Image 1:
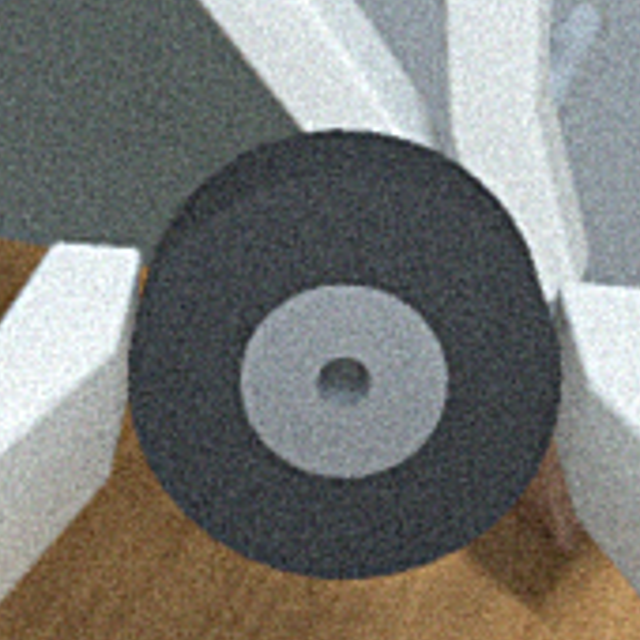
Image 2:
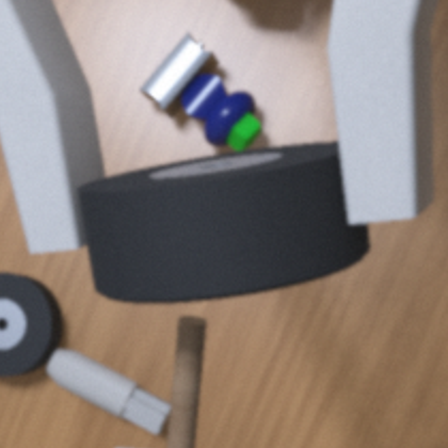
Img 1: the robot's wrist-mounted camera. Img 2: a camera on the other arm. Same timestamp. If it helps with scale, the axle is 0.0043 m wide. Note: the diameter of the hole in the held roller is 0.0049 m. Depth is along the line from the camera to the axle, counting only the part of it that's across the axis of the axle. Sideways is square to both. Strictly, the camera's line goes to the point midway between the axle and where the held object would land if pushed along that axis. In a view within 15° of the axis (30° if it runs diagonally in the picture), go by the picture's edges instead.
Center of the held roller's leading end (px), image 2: (230, 270)
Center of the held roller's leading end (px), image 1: (342, 318)
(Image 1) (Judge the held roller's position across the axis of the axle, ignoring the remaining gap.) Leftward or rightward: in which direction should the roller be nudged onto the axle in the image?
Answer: Rightward
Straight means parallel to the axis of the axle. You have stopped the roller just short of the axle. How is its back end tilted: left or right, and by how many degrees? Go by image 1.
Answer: Right, 13°
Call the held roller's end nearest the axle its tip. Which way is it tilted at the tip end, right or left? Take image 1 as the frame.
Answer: left
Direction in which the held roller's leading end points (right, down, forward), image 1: [0.02, -0.22, 0.98]
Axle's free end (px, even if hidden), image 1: (419, 320)
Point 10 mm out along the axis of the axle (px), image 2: (198, 255)
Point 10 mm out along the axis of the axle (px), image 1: (399, 357)
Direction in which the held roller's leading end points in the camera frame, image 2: [0.17, 0.97, 0.19]
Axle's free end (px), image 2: (192, 320)
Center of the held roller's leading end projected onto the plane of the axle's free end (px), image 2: (224, 333)
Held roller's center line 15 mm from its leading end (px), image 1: (343, 382)
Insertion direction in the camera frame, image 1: [0.27, -0.20, 0.94]
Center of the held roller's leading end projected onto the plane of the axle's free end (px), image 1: (364, 285)
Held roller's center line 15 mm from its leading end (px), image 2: (215, 165)
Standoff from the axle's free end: 9.5 mm
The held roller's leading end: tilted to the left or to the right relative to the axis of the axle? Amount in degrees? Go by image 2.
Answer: Right, 14°
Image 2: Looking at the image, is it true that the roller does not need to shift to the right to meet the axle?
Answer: Yes
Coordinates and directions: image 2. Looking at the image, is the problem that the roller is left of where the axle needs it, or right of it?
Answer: It's right of it.
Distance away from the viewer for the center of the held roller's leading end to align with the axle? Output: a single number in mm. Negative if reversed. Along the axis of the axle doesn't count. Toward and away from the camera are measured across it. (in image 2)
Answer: 4.6
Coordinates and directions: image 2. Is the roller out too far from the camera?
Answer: No
